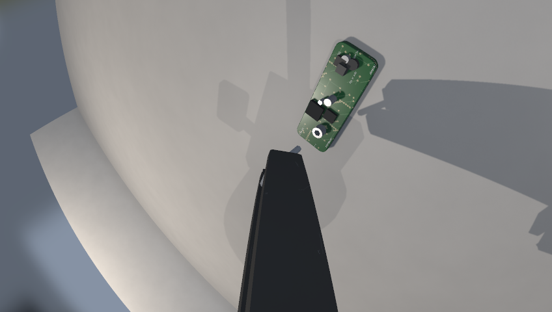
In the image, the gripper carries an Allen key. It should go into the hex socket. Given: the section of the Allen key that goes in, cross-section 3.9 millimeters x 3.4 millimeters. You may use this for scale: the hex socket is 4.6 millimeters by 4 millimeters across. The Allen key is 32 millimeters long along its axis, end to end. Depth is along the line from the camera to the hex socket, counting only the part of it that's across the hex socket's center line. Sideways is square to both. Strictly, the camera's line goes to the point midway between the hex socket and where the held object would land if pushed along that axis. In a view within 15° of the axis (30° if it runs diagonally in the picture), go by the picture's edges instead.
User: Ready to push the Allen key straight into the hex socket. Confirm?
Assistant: Yes. It's lined up and straight, so guide it straight in.
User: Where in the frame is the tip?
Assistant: (298, 148)
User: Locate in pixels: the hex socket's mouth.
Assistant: (317, 133)
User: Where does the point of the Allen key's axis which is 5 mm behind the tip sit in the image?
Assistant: (294, 151)
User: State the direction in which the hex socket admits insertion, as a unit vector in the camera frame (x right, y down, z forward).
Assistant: [0.61, -0.49, 0.62]
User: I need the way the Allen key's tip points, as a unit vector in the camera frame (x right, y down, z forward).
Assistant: [0.60, -0.48, 0.64]
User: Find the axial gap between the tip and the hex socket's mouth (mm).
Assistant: 21.7 mm
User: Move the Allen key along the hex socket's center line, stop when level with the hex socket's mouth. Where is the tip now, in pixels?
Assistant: (316, 132)
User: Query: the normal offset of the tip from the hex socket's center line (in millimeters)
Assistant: 0.3 mm
